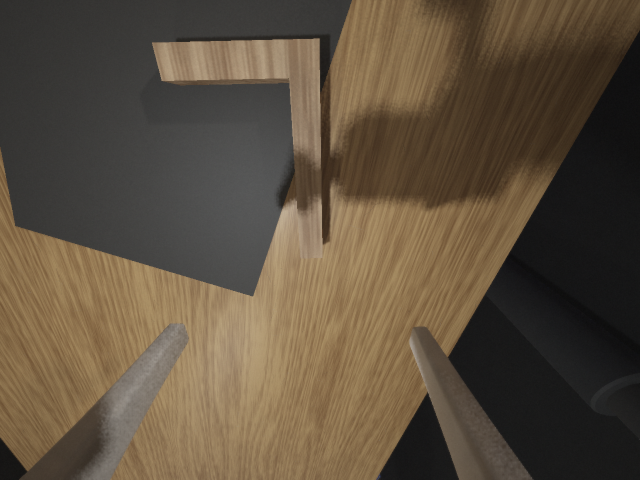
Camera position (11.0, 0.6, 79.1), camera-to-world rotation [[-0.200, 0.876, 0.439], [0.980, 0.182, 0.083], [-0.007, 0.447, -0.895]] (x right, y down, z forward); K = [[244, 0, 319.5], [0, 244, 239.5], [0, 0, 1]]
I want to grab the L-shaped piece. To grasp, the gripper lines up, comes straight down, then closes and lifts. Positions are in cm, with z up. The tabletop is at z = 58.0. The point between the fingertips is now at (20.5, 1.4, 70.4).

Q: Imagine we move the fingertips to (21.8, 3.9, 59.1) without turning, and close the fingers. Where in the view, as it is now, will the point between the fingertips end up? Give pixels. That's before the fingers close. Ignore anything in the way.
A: (333, 252)

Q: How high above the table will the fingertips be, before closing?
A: 1.1 cm

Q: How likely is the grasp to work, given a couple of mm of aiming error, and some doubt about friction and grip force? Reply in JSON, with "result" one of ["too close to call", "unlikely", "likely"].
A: {"result": "too close to call"}

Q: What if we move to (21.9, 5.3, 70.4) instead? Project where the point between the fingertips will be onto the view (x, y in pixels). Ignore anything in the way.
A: (366, 363)

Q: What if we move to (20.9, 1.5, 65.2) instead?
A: (305, 278)

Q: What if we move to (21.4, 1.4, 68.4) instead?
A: (299, 317)

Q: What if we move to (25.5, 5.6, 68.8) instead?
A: (351, 378)
